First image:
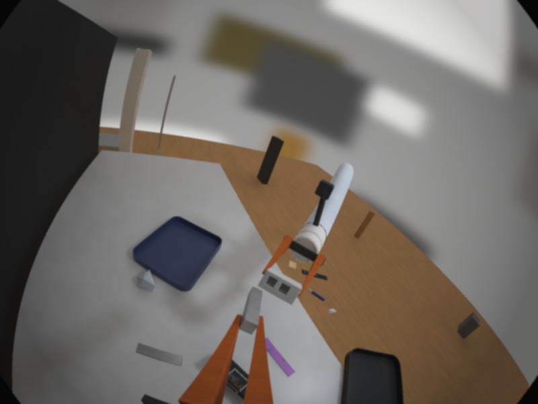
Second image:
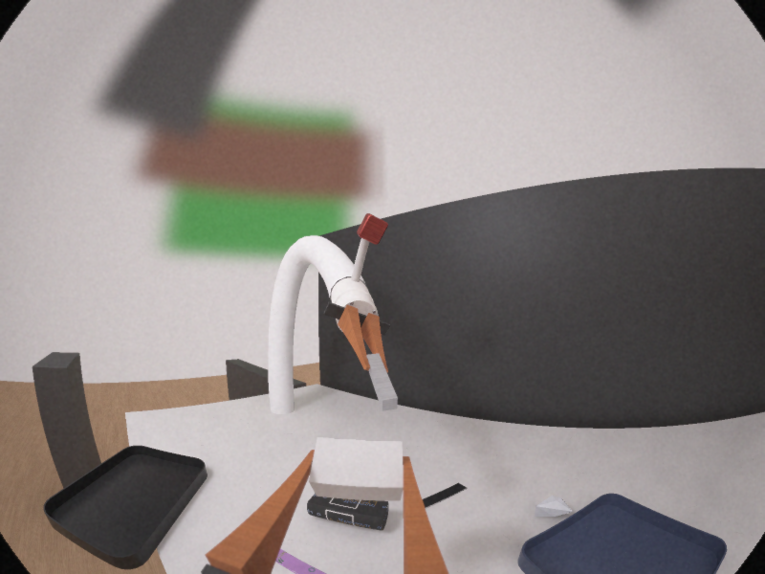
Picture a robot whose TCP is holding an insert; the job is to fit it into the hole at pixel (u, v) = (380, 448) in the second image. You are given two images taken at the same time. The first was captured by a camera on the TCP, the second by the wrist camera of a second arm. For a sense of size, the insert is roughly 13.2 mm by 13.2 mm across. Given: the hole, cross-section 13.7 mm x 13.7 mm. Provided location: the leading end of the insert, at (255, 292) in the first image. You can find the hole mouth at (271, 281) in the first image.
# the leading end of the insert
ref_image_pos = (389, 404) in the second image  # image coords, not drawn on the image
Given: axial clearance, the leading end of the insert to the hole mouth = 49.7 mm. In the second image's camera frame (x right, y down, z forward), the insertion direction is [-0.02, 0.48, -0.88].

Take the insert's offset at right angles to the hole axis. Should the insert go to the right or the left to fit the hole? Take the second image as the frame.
It should go to the left.
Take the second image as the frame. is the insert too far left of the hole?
no
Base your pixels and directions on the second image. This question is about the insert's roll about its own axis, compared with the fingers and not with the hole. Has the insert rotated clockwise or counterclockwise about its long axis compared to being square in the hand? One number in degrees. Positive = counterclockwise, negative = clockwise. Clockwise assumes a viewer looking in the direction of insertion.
-27
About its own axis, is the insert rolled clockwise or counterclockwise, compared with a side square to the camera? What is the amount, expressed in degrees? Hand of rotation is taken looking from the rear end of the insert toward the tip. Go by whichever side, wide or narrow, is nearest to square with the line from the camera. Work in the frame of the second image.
Unclear from this view: somewhere between 4 degrees counterclockwise and 32 degrees counterclockwise. I'd look again from closer, or from another side.
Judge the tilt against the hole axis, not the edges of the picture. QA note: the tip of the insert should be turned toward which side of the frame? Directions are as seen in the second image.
Left
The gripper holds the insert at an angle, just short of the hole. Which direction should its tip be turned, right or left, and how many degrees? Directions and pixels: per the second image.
Left, 14 degrees
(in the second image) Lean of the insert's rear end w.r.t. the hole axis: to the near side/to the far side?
far side
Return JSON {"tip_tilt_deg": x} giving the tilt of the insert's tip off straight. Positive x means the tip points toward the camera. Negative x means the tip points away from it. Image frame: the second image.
{"tip_tilt_deg": 9}
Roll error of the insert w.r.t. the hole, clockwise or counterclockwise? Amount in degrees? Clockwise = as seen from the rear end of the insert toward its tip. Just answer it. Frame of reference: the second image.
0 degrees
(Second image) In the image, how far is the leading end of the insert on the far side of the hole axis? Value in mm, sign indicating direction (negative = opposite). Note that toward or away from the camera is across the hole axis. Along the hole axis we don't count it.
11.3
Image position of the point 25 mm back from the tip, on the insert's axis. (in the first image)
(253, 302)
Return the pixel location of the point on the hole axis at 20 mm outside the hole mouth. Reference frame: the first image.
(269, 284)
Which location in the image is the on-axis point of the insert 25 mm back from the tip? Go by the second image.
(383, 386)
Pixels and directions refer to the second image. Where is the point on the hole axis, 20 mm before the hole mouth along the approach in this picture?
(380, 426)
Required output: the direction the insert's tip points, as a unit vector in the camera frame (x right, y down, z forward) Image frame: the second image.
[0.23, 0.33, -0.91]
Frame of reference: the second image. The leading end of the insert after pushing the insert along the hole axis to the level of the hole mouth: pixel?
(389, 455)
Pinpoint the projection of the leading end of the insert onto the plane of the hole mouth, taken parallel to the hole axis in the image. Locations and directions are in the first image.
(263, 285)
